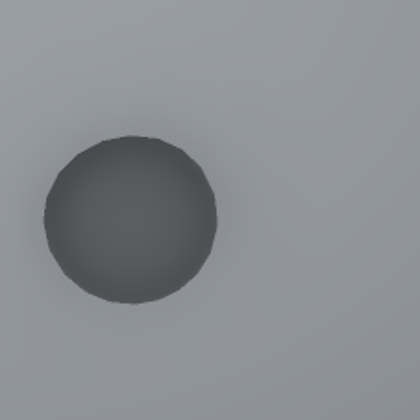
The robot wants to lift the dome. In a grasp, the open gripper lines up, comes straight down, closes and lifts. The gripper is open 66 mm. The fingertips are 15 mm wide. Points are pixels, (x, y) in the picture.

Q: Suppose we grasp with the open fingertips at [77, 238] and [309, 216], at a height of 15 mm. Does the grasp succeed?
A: No
